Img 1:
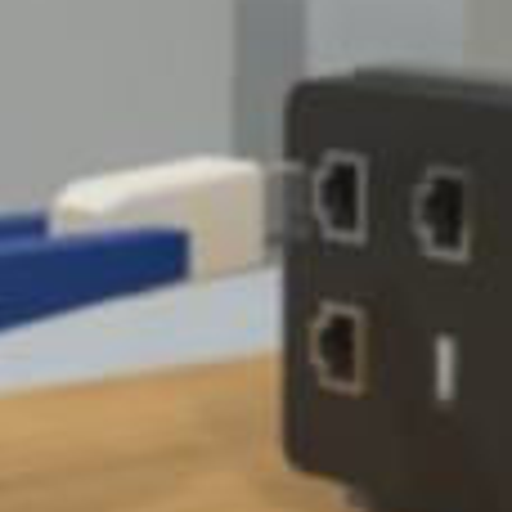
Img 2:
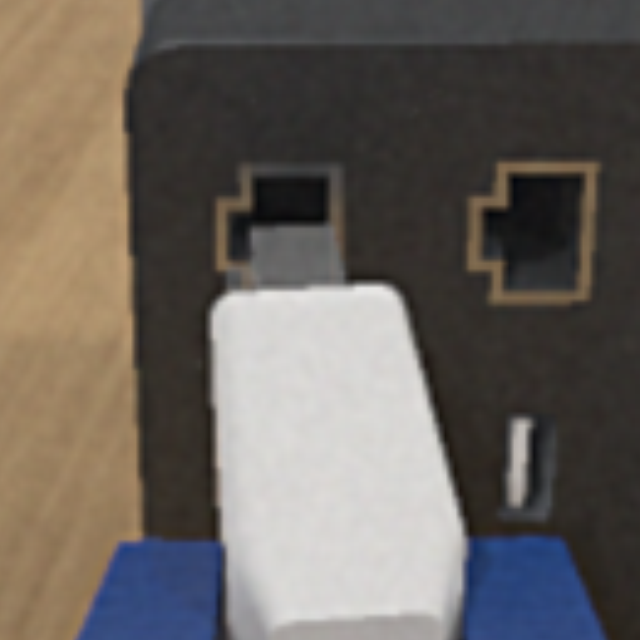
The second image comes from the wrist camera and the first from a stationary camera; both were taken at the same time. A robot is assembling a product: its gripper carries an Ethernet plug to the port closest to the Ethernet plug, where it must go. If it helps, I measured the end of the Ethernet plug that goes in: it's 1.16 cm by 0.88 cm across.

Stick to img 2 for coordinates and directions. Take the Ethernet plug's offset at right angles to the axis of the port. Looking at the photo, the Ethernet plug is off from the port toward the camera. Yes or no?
Yes
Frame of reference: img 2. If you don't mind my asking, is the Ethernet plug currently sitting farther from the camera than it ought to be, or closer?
closer
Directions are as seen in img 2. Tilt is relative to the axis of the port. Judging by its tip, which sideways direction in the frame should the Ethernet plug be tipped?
Right
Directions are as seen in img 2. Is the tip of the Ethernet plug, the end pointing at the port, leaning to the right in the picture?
No
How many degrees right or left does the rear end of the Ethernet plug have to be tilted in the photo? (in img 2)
6° left.
